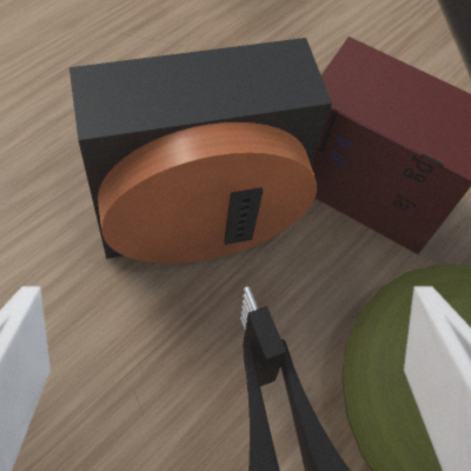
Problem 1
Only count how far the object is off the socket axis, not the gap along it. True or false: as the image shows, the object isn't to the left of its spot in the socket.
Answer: False
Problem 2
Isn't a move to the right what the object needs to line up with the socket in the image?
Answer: Yes
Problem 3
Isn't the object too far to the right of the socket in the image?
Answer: No
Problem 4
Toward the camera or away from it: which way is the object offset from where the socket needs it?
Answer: Away
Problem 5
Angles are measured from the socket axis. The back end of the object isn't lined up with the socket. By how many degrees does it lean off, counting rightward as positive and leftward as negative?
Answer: +7.5°
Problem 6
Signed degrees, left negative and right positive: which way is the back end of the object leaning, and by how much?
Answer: +7.5°
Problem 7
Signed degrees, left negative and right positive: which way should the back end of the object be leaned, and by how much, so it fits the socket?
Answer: -7.5°
